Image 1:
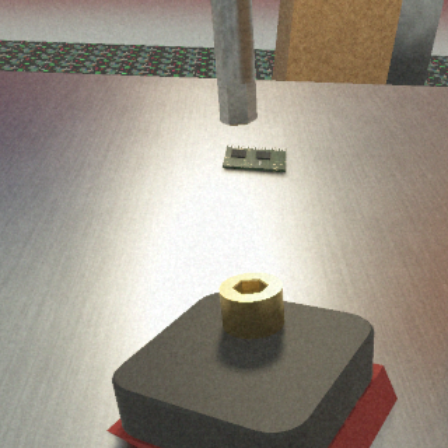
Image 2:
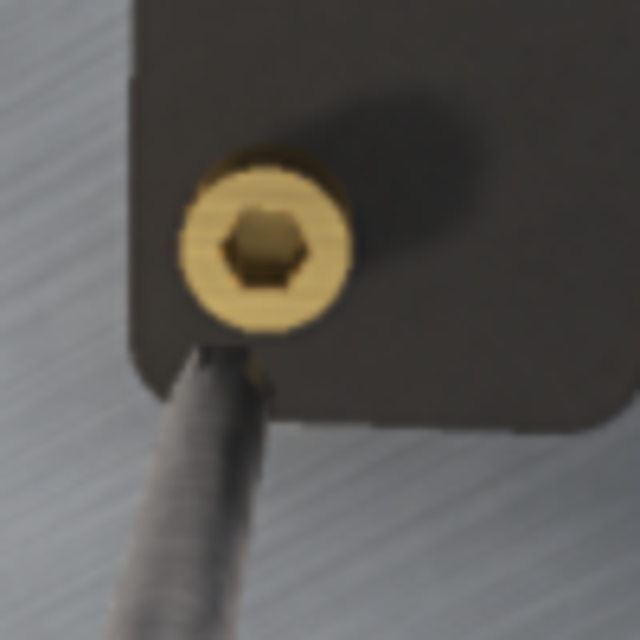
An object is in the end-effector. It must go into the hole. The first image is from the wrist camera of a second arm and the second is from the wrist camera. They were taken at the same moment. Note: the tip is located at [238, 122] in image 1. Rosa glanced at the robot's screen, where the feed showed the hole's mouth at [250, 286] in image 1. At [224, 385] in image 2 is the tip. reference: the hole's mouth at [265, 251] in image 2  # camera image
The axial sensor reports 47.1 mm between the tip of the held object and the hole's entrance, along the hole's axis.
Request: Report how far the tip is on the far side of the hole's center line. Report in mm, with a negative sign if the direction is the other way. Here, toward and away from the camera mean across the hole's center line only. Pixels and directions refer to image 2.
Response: 0

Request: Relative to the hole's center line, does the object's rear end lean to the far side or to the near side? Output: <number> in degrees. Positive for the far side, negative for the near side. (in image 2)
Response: -1

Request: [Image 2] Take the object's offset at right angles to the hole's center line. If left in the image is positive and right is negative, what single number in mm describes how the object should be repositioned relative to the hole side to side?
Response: -1 mm

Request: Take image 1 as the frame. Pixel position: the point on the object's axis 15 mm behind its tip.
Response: [234, 59]

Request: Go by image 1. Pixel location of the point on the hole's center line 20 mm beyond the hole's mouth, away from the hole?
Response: [245, 222]

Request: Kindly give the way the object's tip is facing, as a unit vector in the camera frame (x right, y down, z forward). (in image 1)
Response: [0.10, 0.84, 0.53]

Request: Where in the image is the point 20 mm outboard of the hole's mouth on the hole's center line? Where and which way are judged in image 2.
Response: [255, 302]

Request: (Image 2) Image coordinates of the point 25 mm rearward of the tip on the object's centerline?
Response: [206, 471]

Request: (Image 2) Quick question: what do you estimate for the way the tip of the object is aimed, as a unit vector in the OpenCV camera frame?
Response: [0.14, -0.29, 0.95]

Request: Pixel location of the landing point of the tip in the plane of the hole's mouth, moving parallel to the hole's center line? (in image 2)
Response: [253, 252]

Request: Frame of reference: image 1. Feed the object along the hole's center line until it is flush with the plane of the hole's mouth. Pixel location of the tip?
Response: [252, 284]
